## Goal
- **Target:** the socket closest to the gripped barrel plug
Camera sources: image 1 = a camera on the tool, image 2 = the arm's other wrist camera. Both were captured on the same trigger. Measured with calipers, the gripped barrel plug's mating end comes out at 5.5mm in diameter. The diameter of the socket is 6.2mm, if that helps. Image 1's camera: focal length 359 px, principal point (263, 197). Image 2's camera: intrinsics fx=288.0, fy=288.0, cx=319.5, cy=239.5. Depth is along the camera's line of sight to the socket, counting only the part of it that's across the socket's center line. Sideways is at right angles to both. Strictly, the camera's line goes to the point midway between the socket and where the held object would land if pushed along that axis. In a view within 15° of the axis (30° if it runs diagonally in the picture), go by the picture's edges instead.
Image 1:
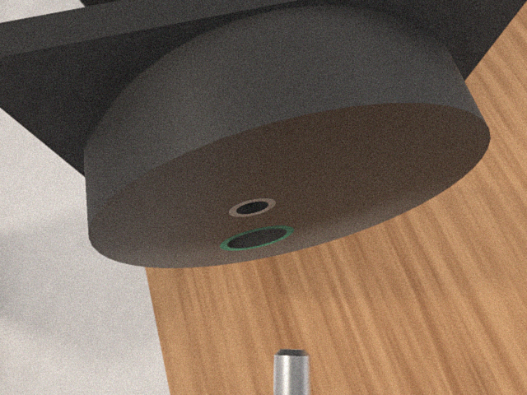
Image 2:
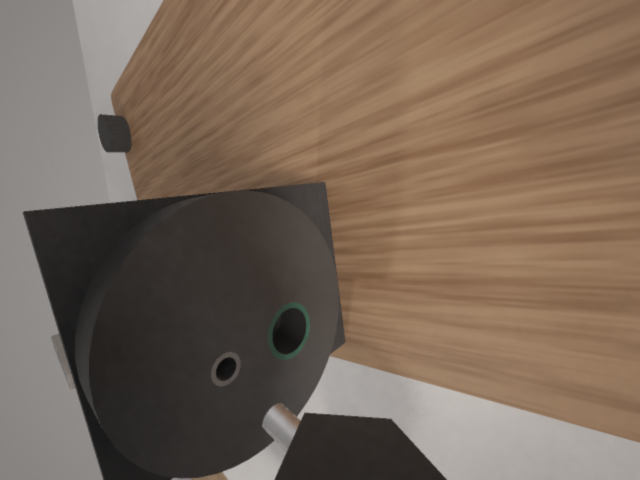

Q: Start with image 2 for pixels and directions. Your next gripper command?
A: Tilt the gripped barrel plug's rear end 9° up in the image and 11° towards the camera, pivoting on its tip. Shift the gripped barrel plug 3 mm up in the image and 3 mm away from the camera. Then slide it straight in.
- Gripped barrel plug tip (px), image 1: (292, 349)
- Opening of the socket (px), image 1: (252, 207)
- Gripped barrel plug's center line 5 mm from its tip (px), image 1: (292, 386)
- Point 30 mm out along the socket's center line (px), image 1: (293, 384)
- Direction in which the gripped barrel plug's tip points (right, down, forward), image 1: [0.02, -0.93, 0.36]
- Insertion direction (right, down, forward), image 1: [-0.22, -0.91, 0.34]
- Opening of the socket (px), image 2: (226, 368)
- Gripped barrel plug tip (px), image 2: (270, 413)
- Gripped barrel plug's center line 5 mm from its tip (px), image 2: (287, 429)
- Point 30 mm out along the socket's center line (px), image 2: (303, 415)
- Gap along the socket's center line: 25 mm
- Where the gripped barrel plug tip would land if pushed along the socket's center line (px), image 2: (211, 374)
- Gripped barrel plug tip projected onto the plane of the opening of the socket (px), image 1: (256, 199)
